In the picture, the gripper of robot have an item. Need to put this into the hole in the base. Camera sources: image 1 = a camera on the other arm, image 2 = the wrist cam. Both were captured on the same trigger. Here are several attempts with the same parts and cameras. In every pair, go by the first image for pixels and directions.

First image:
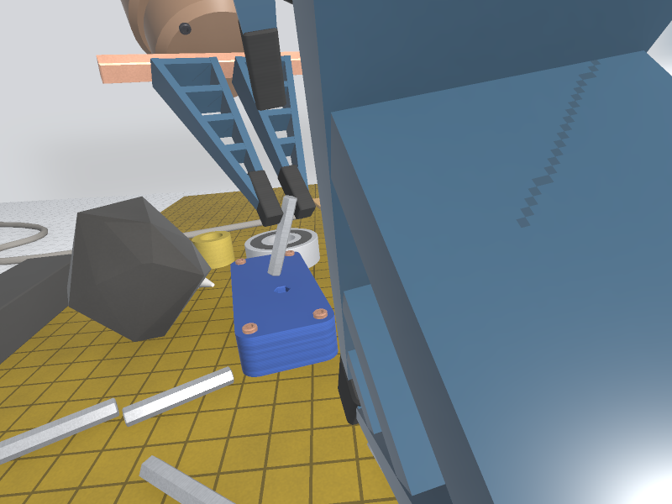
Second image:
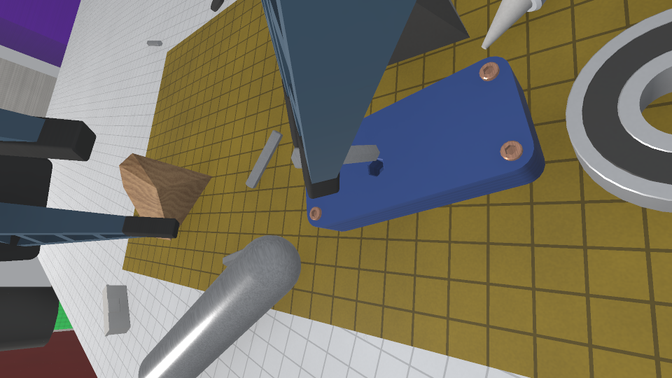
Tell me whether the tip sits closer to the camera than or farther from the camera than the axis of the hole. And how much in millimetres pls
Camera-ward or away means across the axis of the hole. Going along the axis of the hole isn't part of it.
Farther, 3.4 mm
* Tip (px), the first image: (274, 273)
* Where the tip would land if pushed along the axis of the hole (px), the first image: (276, 287)

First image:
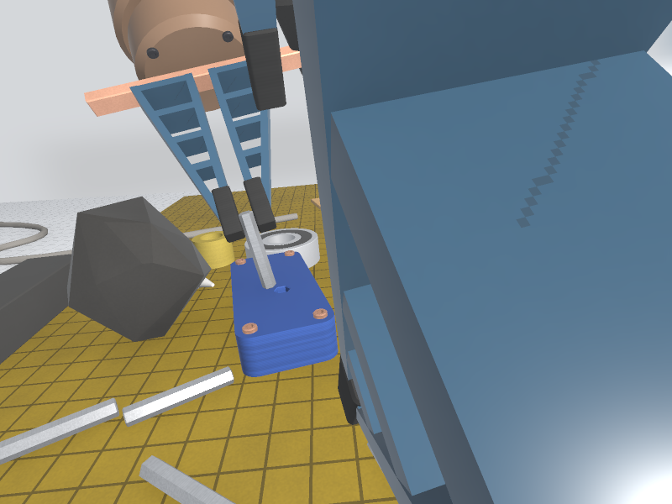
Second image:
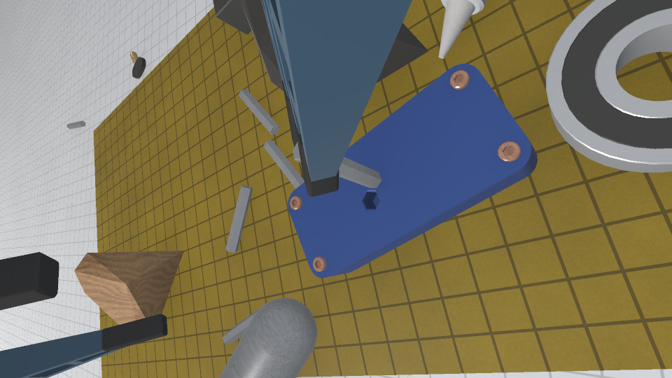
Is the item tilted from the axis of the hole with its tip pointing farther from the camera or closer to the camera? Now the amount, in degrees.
Farther, 1°
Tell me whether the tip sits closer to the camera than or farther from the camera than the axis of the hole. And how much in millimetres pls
Farther, 4.4 mm
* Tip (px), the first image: (269, 286)
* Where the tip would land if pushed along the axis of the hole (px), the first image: (269, 287)

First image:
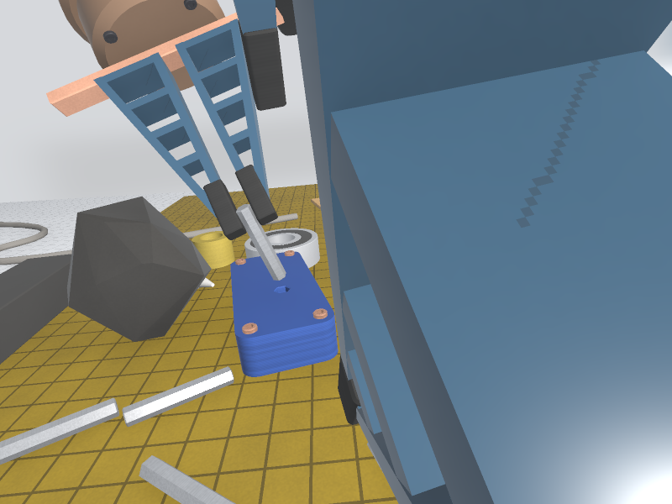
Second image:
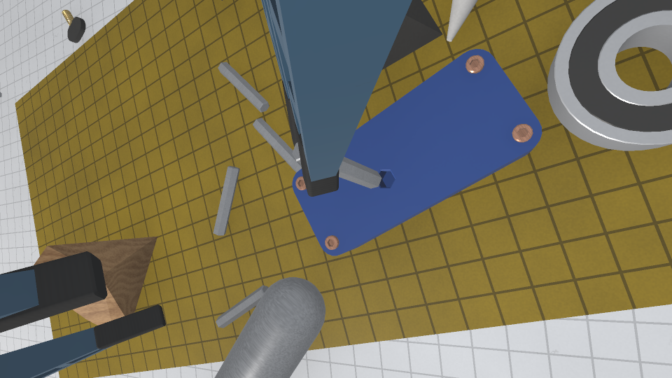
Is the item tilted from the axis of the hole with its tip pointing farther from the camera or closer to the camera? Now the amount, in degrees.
Farther, 9°
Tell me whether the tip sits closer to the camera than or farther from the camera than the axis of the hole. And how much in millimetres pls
Closer, 1.8 mm
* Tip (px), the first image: (280, 276)
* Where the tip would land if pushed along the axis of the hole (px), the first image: (282, 291)
